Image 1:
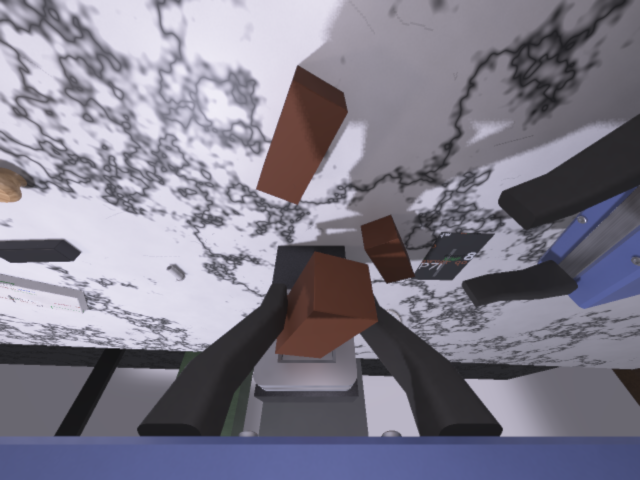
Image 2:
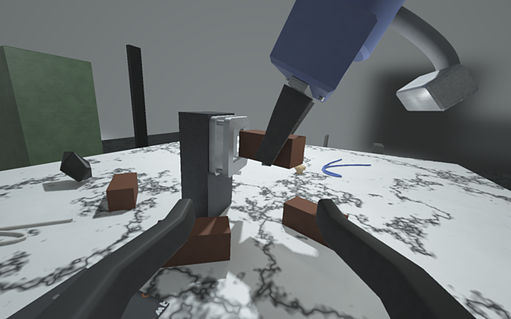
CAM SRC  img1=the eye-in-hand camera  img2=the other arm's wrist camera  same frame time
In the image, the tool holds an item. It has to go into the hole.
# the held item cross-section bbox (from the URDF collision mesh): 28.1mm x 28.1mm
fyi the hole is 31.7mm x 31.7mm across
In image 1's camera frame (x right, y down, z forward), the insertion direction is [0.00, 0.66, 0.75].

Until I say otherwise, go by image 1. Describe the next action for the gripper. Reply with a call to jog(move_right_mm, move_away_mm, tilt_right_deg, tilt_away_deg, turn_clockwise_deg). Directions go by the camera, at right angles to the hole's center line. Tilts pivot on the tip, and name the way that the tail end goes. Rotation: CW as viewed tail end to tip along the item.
jog(5.1, 0.9, -21, 5, 0)

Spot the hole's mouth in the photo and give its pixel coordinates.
(307, 332)

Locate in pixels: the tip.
(299, 331)

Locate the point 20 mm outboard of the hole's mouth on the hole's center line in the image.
(306, 320)

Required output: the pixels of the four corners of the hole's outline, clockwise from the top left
(286, 309), (331, 309), (332, 359), (280, 359)

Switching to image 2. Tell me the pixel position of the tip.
(246, 142)

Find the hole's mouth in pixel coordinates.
(239, 144)

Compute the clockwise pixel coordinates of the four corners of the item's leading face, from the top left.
(239, 131), (255, 129), (253, 152), (238, 155)

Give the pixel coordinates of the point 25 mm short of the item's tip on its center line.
(264, 145)

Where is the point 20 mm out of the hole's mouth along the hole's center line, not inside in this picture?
(256, 146)

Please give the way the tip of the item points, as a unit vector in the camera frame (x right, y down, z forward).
[-0.78, -0.20, 0.59]

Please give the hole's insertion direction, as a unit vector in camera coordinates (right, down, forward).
[-0.96, -0.12, 0.26]

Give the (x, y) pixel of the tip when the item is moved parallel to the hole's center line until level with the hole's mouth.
(241, 141)

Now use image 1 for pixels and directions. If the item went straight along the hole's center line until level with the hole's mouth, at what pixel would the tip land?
(300, 335)
